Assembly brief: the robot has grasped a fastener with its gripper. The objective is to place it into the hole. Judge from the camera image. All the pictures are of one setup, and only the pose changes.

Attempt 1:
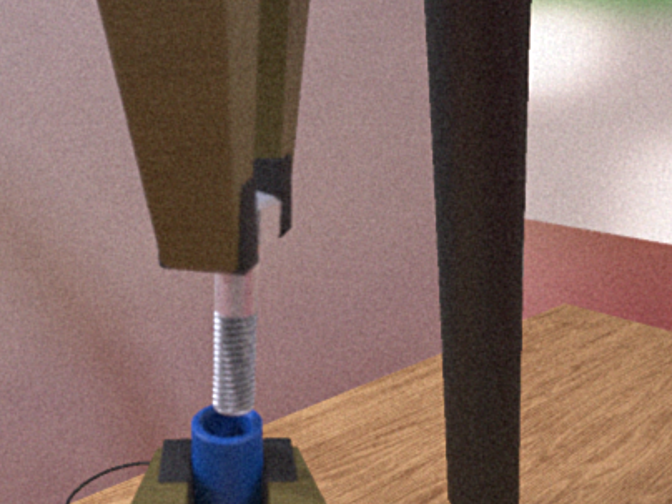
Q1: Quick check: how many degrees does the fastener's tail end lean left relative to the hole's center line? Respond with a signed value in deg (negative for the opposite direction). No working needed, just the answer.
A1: -1

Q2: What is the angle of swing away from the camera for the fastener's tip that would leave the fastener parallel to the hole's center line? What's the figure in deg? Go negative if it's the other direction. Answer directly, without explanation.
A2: 4

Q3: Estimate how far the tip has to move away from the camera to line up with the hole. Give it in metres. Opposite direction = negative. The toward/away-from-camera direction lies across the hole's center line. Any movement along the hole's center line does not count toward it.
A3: 0.001
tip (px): (233,405)

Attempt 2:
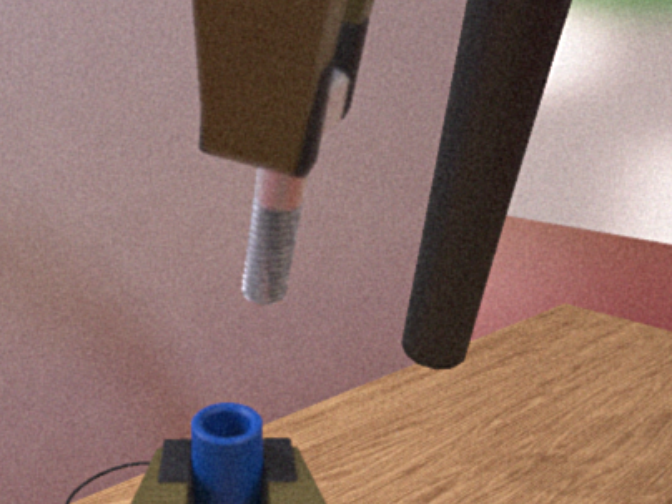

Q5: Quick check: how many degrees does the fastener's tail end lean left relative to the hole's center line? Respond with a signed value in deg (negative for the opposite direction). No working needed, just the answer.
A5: -6

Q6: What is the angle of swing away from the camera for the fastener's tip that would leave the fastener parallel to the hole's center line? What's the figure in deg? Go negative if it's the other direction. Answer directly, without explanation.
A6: -16

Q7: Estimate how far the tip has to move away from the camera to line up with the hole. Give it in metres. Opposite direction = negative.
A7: -0.001
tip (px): (263,293)

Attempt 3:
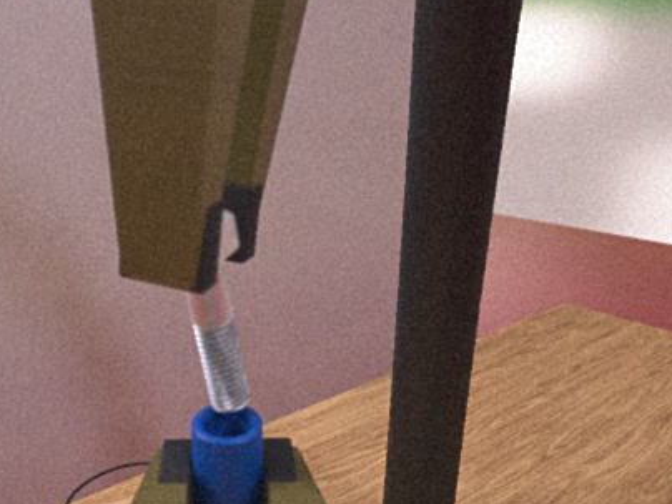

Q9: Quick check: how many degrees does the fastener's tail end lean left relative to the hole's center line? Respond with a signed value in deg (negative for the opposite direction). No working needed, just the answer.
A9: 9

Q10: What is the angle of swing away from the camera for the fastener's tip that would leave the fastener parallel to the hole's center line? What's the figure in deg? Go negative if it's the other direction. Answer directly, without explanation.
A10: -5

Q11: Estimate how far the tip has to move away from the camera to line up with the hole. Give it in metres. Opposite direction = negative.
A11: -0.006
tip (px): (230,400)

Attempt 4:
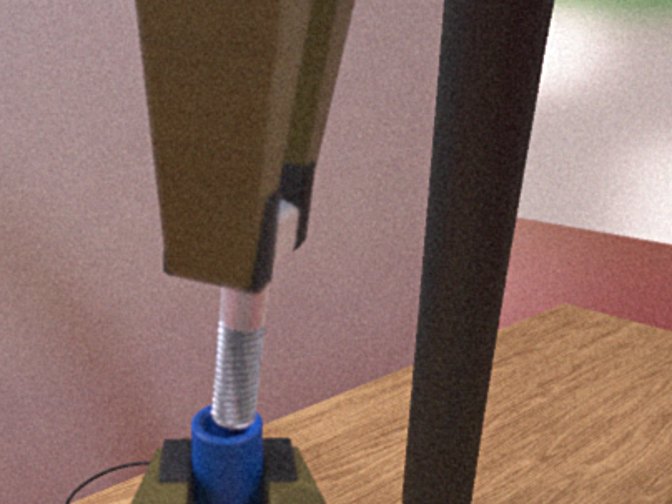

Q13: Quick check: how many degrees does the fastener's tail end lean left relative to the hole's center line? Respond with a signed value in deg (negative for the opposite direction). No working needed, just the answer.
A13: -5

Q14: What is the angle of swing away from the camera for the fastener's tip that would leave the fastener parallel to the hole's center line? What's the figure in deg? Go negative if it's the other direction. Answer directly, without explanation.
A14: -2

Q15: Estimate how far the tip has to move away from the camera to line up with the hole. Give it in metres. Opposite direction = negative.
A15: 0.006
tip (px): (233,416)

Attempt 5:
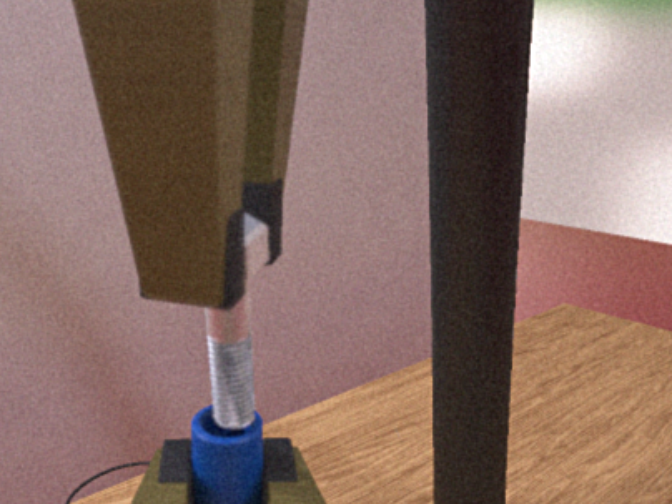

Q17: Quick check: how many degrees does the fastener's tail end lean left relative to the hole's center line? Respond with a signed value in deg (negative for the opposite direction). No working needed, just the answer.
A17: 3

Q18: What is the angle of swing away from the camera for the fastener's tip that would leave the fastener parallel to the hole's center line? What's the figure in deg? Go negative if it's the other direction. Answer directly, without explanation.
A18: -7

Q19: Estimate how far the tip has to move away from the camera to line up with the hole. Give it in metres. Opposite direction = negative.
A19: 0.001
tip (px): (234,415)

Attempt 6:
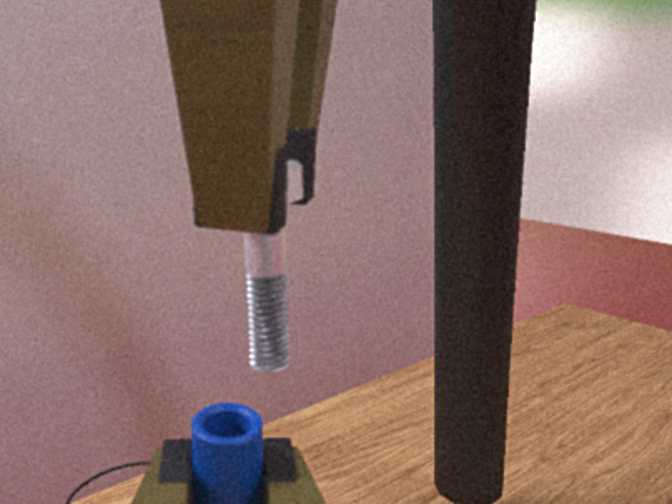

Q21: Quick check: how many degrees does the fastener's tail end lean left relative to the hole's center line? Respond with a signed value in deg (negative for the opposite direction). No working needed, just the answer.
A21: 3

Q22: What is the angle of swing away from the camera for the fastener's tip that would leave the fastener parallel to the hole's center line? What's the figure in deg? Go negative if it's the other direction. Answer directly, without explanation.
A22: 6

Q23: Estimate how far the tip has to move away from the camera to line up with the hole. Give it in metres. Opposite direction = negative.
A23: -0.009
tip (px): (270,364)

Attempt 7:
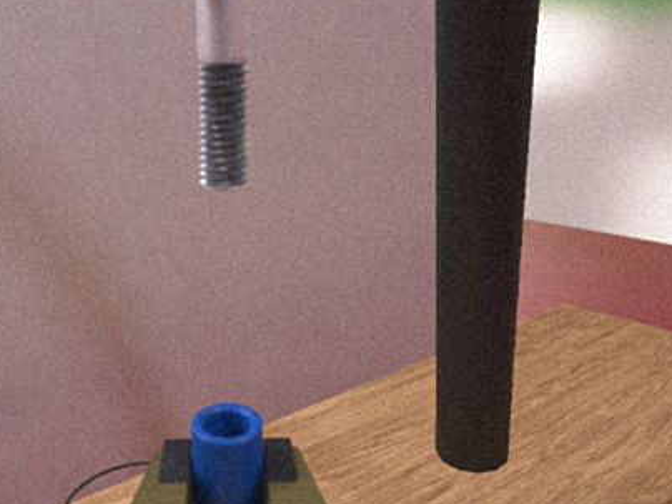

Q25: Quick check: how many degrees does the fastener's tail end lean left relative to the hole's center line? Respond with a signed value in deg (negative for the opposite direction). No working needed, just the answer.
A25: 0

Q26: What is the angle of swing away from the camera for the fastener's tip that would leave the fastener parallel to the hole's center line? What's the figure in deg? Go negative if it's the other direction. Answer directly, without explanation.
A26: 0

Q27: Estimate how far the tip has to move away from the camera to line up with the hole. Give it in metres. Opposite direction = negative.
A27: 0.000
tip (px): (224,185)

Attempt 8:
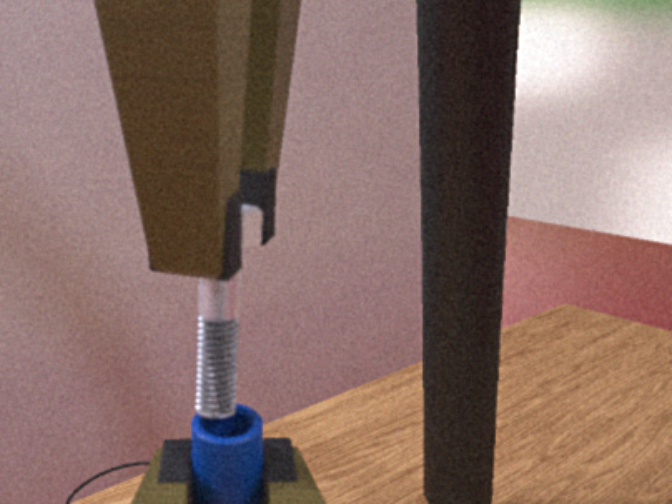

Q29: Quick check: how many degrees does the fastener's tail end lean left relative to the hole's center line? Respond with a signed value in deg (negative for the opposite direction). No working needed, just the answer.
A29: -3

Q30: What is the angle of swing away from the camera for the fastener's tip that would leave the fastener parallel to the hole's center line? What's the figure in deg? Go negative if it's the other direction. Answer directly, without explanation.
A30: 10

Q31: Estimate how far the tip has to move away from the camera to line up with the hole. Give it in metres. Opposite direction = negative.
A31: -0.002
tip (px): (215,410)
